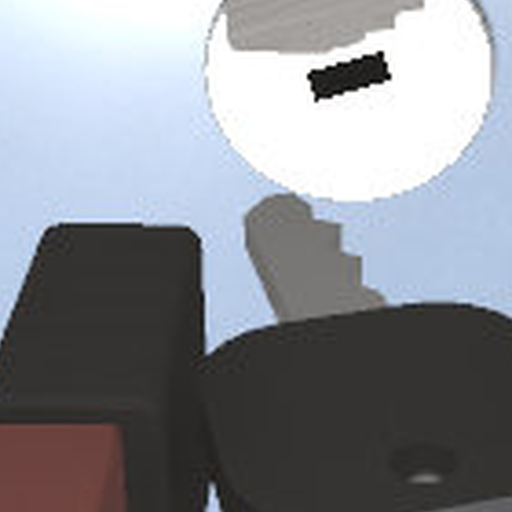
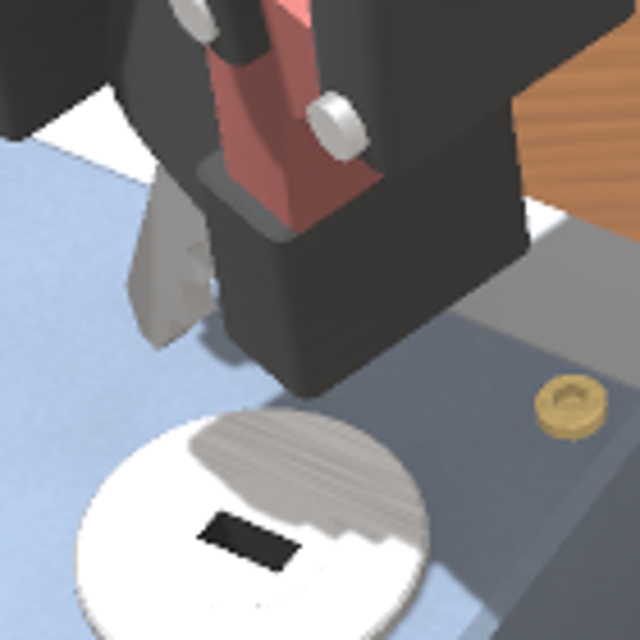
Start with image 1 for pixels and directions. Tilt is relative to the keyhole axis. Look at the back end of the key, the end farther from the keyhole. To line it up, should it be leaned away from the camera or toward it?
Away
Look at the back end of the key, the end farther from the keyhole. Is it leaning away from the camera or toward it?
Toward it
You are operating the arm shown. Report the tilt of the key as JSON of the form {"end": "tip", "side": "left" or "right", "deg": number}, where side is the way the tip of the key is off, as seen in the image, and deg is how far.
{"end": "tip", "side": "left", "deg": 15.7}
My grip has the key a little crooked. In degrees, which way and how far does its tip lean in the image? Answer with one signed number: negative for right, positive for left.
15.7°
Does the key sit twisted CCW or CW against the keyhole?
It sits twisted 18.1° CW.
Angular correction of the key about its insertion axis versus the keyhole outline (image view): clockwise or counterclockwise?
counterclockwise
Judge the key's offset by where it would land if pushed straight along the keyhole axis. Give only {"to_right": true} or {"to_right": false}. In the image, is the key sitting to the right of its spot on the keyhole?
{"to_right": false}
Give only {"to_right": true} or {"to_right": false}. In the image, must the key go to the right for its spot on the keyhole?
{"to_right": true}
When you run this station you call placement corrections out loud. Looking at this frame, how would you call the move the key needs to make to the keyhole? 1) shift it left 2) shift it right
2
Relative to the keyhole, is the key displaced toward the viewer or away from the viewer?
Away from the viewer
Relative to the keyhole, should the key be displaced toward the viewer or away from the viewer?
Toward the viewer
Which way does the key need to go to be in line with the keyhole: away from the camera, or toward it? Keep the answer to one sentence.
It needs to go toward the camera.
